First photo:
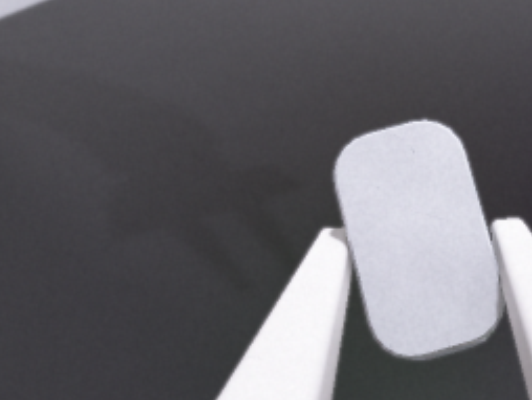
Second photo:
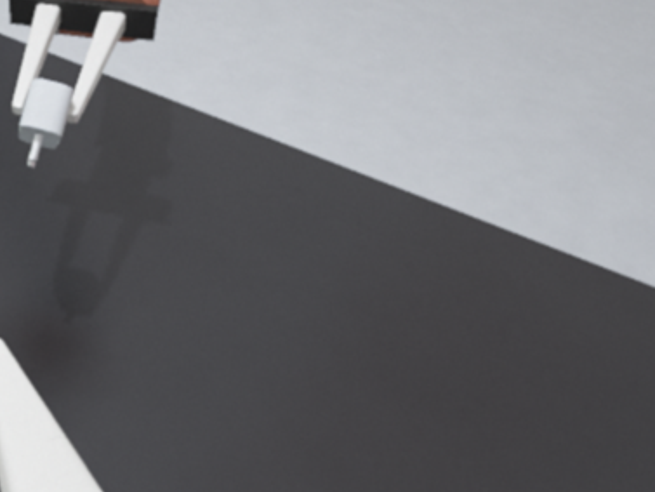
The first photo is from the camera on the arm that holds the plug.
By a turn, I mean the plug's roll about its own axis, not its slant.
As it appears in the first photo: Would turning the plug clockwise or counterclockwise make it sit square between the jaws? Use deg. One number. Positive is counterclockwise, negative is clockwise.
-12
